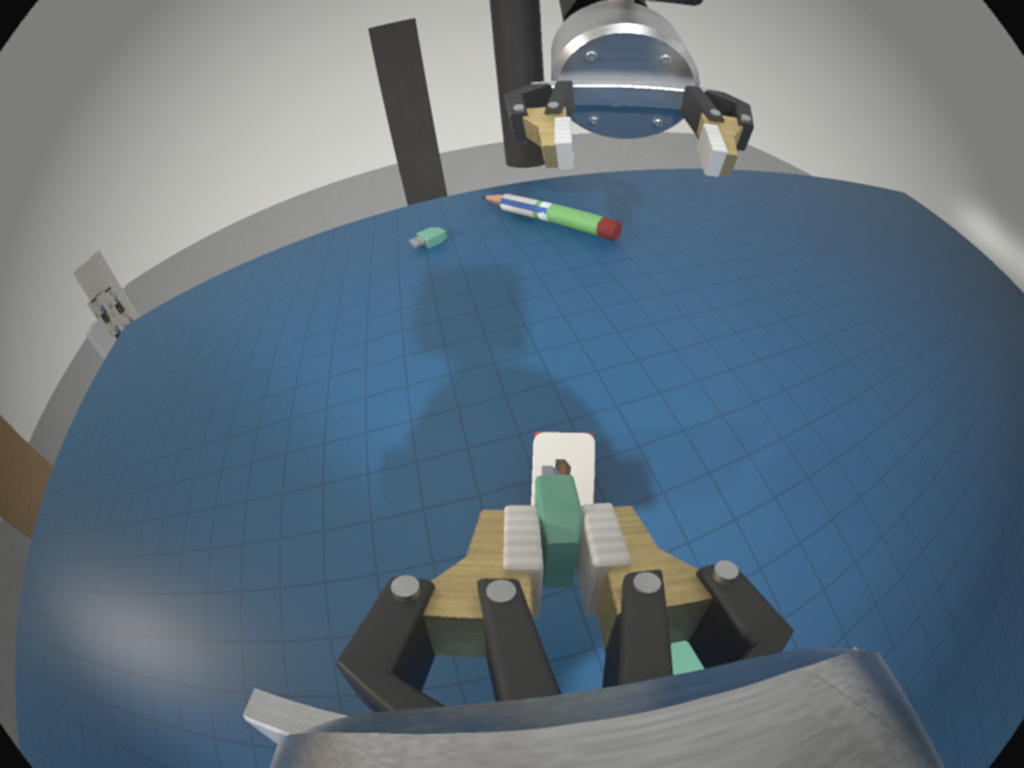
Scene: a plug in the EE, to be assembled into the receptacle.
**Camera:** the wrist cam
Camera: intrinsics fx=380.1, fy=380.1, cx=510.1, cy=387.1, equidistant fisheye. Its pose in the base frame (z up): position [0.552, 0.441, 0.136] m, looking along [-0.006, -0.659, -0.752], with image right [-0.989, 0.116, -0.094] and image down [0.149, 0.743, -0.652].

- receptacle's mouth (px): [562, 482]
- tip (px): [549, 487]
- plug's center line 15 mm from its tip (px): [554, 524]
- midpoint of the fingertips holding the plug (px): [556, 532]
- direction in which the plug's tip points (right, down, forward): [0.00, -0.35, 0.94]
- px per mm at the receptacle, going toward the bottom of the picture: 3.2
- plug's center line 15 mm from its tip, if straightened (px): [547, 492]
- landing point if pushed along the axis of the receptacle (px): [550, 482]

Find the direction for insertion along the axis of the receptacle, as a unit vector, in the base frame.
[-0.11, -0.50, -0.86]

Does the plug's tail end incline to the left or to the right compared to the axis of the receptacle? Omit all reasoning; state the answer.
right

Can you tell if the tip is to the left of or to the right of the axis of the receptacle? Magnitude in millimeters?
3.6 mm left

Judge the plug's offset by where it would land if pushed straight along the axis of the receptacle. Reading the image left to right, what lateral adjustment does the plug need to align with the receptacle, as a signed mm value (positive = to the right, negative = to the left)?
+3.6 mm

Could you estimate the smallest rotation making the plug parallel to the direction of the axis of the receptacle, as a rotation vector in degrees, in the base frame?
[31, 0, -4]

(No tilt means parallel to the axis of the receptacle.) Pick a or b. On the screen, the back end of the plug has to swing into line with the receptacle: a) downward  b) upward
b

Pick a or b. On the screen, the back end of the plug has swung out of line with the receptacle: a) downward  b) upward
a

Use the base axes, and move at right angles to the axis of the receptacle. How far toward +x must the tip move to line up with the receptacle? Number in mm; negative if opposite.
-3.5
